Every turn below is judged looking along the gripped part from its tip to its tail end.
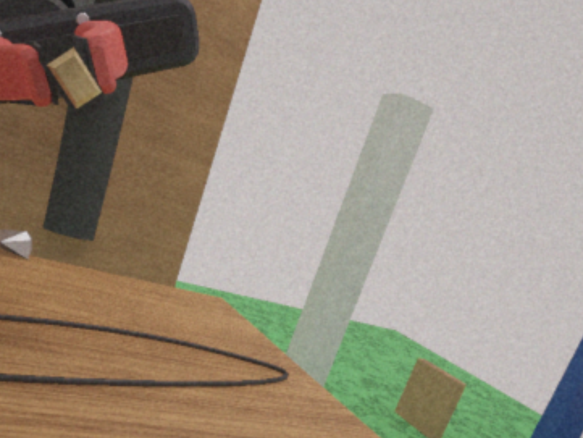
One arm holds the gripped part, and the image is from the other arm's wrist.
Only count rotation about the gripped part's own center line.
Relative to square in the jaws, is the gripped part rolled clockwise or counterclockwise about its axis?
counterclockwise
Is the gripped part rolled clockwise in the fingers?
no
